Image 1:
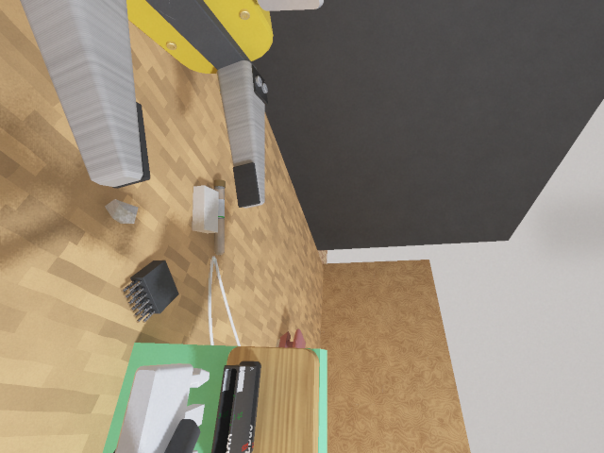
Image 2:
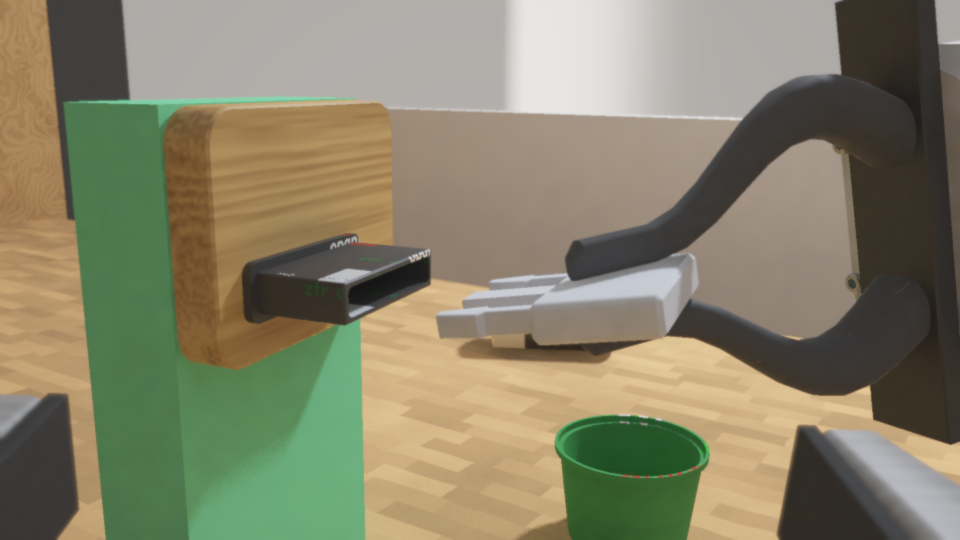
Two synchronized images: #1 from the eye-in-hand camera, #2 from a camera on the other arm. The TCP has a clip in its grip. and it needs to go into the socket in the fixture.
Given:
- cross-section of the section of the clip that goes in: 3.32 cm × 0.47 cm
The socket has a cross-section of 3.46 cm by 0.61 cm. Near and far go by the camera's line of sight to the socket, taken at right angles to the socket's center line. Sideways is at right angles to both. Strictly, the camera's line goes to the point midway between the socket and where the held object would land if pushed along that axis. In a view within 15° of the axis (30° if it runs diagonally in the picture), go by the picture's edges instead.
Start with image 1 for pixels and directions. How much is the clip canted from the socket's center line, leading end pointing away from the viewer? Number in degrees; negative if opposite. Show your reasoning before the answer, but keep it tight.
If it were straight, the clip would be seen about 33° from end-on
It's seen about 24° from end-on
Its back end leans 33 - 24 = 9° toward the viewer, so its leading end points away from the viewer
Answer: +9
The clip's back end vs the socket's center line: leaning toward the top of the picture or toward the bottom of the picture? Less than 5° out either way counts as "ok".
ok
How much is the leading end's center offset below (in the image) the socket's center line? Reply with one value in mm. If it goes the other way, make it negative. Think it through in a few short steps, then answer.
Leading end at [197, 413], socket at [225, 411]
Gap along the axis ≈ 18.3 mm
Pushed straight in, it lands at [221, 406]
Its miss has a component of 5.5 px toward the top of the picture
Scale that way ≈ 2.55 px/mm
Offset = 5.5 / 2.55 = 2.2 mm
Answer: -2.2
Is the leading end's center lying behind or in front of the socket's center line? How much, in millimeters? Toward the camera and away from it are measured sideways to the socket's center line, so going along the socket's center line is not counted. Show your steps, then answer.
Image 1: leading end at [197, 413], socket at [225, 411]
Image 2: leading end at [468, 307], socket at [392, 284]
Let g be the gap along the axis, d the offset away from image 1's camera, and s the offset downward in image 1
s ≈ -2.2 mm
In image 1 it looks 10.4 mm out along the axis: 0.48 g + 0.88 d + 0.01 s = 10.4
In image 2 it looks 15.7 mm out along the axis: 0.88 g + 0.26 d + 0.4 s = 15.7
Solving: g = 18.3 mm, d = 1.9 mm
Answer: Behind, 1.9 mm
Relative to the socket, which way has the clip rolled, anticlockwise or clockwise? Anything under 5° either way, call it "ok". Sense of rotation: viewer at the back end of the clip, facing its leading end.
ok
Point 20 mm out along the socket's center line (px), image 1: [200, 419]
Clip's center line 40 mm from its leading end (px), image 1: [134, 443]
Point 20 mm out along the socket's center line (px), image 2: [479, 294]
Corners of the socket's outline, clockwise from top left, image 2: [347, 288], [429, 255], [429, 281], [348, 318]
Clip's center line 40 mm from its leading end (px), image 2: [668, 292]
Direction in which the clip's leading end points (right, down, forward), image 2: [-0.91, 0.08, 0.40]
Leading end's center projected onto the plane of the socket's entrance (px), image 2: [389, 297]
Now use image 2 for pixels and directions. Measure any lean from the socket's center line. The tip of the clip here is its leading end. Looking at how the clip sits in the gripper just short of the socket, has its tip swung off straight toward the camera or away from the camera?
Its tip has swung 2° away from the camera.
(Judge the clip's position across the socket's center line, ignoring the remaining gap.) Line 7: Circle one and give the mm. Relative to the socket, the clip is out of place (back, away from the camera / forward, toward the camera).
Forward, toward the camera, 0.7 mm
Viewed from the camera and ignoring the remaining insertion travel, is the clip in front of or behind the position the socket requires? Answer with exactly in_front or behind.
in_front
